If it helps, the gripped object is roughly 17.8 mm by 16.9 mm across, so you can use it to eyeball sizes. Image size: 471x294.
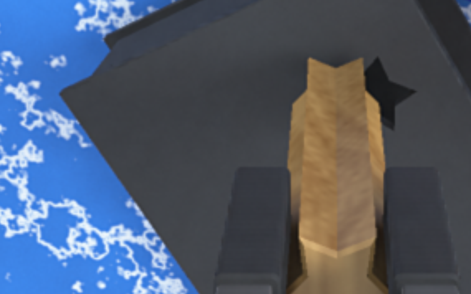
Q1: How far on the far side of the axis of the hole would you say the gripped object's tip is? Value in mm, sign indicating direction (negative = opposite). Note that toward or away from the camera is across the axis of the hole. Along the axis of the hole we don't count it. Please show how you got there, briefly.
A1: Leading end at (335, 90), hole at (372, 95)
Gap along the axis ≈ 4.4 mm
Pushed straight in, it lands at (339, 79)
Its miss has a component of 6.4 px towards the camera
Scale that way ≈ 4.07 px/mm
Offset = 6.4 / 4.07 = 1.6 mm
So: -1.6
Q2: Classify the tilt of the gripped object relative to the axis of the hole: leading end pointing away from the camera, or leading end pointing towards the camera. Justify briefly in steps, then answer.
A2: Leading end at (335, 90)
50 mm back along its center line: (336, 226)
If it were straight, that would be at (285, 250)
The difference has a component of 34.3 px towards the camera
At about 5.01 px/mm, that's 34.3 / 5.01 = 6.8 mm
Its back end leans asin(6.8 / 50) = 8° that way, so its leading end points away from the camera
So: away
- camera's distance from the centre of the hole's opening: 21.2 cm
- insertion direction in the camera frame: [0.16, -0.36, 0.92]
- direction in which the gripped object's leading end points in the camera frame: [-0.01, -0.26, 0.96]
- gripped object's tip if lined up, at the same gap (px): (369, 106)
